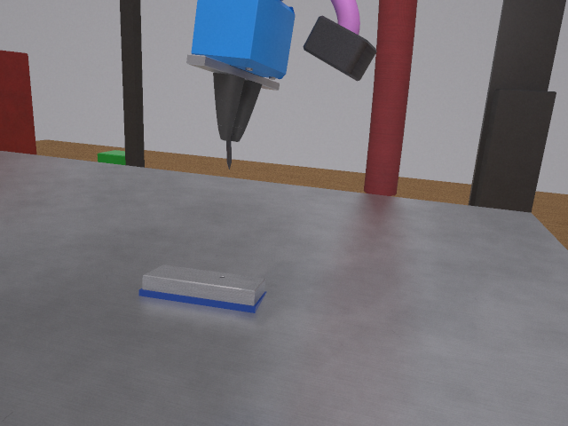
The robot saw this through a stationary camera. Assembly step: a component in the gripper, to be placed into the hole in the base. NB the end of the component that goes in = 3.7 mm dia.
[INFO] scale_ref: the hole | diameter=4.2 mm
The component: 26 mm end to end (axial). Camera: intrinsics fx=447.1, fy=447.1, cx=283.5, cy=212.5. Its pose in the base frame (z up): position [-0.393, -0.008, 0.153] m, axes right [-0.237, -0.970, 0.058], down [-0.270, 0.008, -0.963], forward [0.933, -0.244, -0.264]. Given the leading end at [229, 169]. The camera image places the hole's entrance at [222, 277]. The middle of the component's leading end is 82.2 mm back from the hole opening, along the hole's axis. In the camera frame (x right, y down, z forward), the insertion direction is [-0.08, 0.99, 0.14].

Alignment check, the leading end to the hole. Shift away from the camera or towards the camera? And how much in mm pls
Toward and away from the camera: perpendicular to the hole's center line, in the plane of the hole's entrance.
Can't tell exactly from this view: probably between 10.0 mm towards and 1.0 mm away. I'd look again from closer, or from another side.

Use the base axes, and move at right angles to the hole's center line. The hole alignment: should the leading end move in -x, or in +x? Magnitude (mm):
Unclear from this view: somewhere between 6.0 mm -x and 4.0 mm +x. A closer look or another angle would help.

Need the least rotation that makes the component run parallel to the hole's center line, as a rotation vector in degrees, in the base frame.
[4, -3, -1]

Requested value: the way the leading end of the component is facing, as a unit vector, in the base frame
[-0.17, -0.02, -0.99]

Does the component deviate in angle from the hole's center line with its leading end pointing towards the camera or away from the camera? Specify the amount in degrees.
Hard to tell from this view: probably between 26 deg towards and 4 deg away. A closer look or another angle would help.

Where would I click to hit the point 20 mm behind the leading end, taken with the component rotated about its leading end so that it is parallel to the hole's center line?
[231, 142]

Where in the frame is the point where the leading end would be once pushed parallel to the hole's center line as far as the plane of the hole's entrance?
[222, 275]

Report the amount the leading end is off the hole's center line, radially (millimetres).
2.7 mm
